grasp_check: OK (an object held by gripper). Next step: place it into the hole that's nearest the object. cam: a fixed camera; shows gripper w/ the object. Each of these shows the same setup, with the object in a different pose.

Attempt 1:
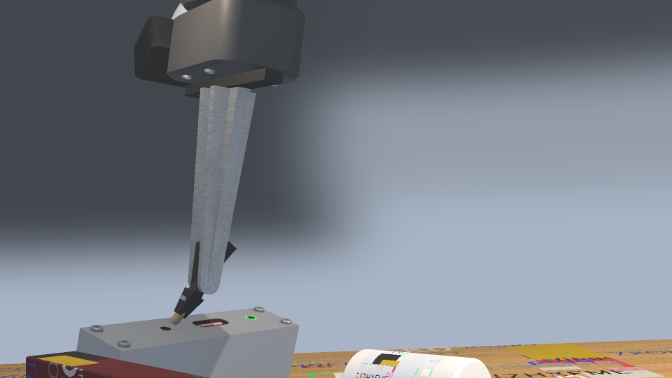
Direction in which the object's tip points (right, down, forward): [-0.55, 0.79, -0.27]

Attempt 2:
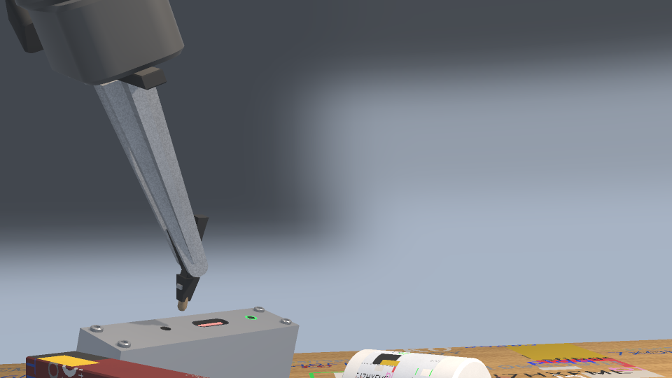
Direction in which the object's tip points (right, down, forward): [-0.22, 0.96, 0.17]

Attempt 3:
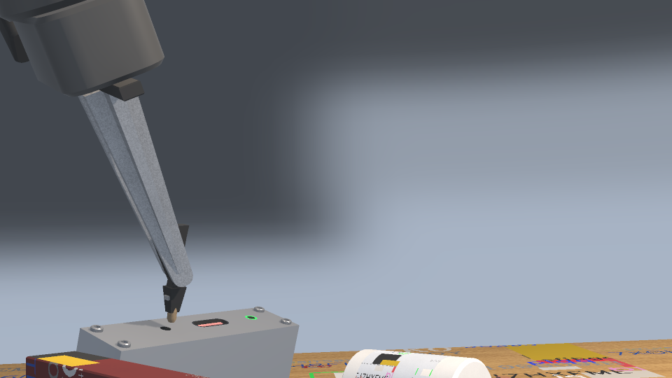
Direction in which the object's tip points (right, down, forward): [-0.11, 0.99, 0.10]

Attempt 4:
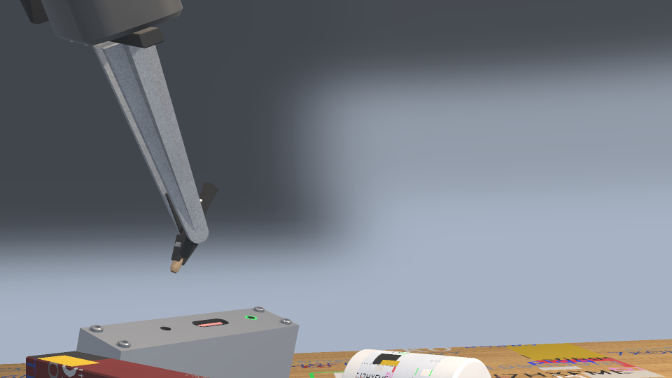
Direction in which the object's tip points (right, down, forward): [-0.32, 0.86, -0.39]

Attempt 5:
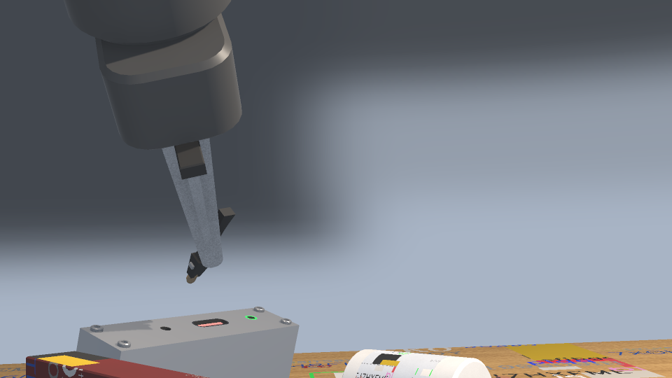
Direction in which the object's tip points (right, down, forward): [-0.45, 0.72, 0.53]

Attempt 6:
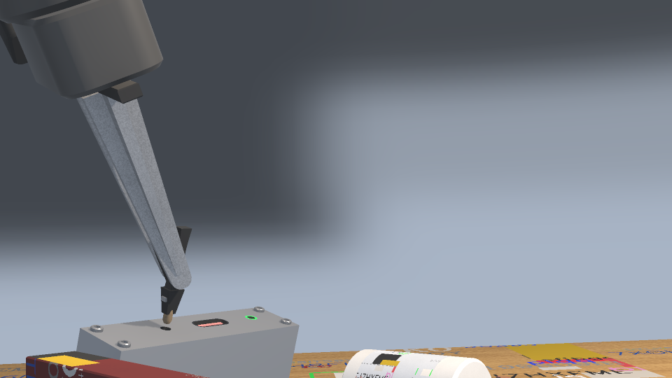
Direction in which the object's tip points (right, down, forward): [-0.19, 0.97, 0.12]

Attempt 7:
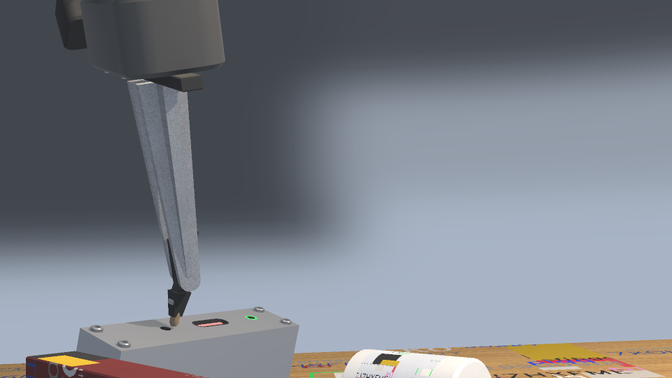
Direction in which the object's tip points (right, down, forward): [-0.19, 0.97, 0.12]

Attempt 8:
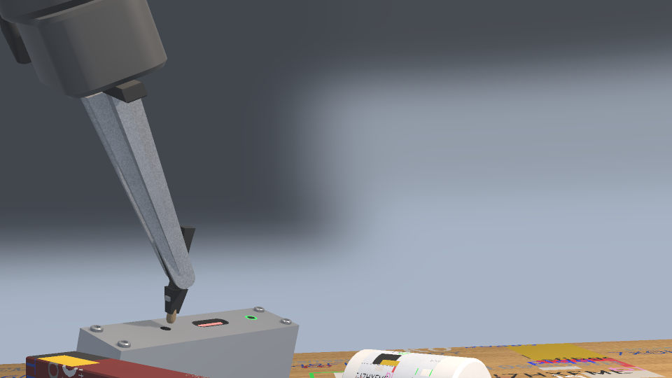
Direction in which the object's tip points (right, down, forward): [-0.19, 0.97, 0.12]
